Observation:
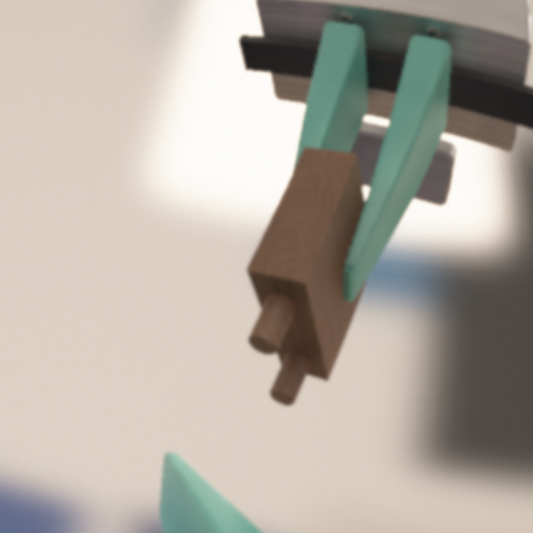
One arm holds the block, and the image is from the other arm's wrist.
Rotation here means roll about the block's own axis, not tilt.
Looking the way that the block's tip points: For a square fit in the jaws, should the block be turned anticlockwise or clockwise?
Anticlockwise
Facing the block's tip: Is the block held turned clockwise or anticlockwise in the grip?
Anticlockwise
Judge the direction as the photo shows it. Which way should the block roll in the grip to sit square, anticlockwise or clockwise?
Clockwise
